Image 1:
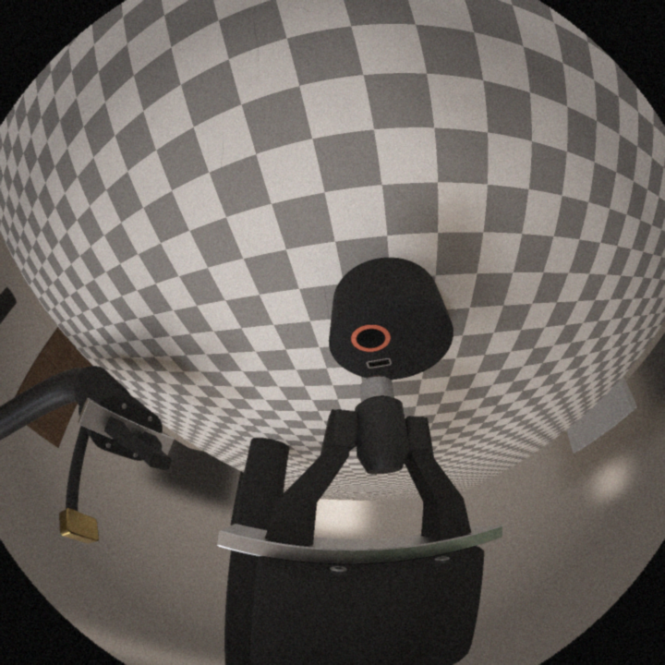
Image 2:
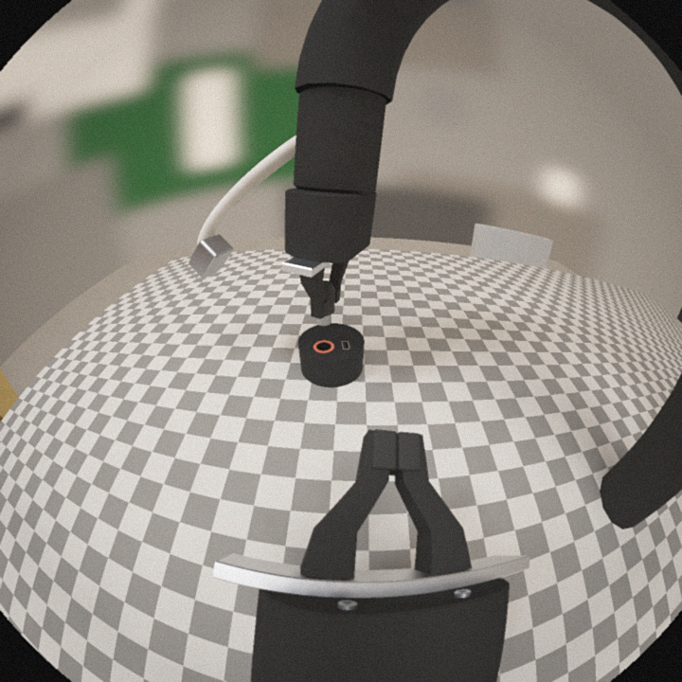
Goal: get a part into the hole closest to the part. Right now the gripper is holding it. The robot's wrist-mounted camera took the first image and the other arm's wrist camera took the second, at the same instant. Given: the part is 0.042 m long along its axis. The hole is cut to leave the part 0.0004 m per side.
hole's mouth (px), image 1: (370, 338)
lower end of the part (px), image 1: (375, 381)
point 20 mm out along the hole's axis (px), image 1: (372, 369)
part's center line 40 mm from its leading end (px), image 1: (384, 466)
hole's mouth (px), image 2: (323, 346)
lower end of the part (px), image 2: (323, 323)
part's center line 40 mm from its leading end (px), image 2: (323, 284)
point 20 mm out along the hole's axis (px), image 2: (323, 330)
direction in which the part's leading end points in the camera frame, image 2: [-0.02, 0.85, 0.52]
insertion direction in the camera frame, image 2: [0.00, 0.82, 0.58]
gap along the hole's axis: 26.3 mm
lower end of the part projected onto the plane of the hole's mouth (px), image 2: (324, 345)
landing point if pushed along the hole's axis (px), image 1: (373, 339)
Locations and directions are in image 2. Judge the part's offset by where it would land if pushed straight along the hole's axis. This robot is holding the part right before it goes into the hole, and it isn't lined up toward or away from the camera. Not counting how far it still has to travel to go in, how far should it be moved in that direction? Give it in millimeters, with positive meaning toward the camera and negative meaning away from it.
+1.4 mm
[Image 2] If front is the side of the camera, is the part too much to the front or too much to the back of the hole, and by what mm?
Too much to the back, 1.4 mm.
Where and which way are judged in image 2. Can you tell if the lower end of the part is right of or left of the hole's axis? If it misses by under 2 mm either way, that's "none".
none
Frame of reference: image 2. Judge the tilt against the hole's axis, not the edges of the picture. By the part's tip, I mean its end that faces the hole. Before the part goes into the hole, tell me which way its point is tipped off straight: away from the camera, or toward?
Toward
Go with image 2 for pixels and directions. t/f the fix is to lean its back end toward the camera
true
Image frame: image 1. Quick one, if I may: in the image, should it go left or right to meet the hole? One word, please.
left
